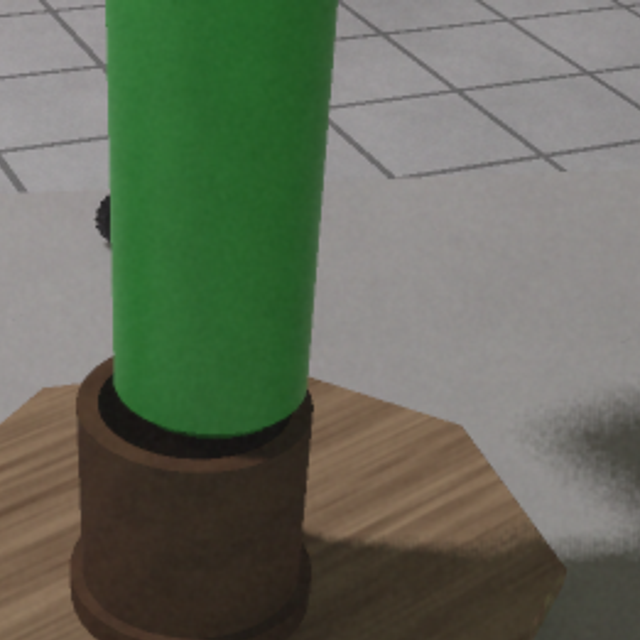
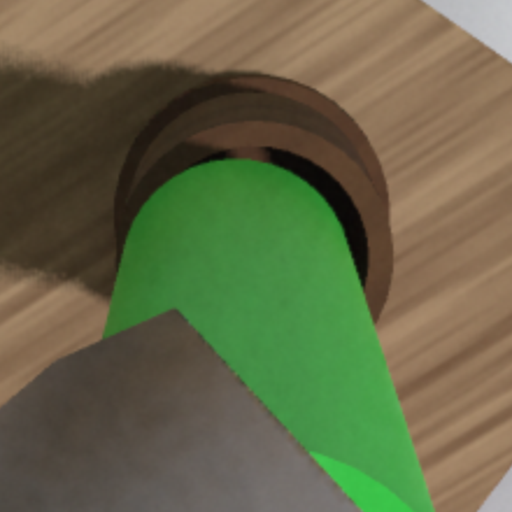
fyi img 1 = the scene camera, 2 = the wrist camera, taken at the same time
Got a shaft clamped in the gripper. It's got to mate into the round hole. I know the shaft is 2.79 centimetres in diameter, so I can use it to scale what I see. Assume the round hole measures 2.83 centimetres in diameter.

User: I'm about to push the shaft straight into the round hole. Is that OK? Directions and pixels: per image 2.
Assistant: Not yet. Shift the shaft 2 mm right and 1 mm up in the image. Then slide it straight in.
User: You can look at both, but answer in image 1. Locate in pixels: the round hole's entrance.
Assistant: (195, 402)
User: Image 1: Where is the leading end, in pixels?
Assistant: (210, 391)
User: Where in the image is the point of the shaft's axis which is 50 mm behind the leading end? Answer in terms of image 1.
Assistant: (220, 45)
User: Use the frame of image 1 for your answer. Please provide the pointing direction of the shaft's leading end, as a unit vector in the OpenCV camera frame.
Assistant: [-0.06, 0.75, 0.66]
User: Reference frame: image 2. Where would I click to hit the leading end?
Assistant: (235, 269)
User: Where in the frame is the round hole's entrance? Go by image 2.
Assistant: (254, 259)
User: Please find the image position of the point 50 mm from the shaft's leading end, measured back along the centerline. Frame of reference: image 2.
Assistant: (239, 373)
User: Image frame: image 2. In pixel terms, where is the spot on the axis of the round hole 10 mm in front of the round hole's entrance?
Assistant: (255, 276)
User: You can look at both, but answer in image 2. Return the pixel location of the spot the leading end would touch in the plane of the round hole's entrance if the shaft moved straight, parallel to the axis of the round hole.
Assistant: (235, 267)
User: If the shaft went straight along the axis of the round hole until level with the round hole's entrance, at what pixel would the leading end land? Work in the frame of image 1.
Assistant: (210, 398)
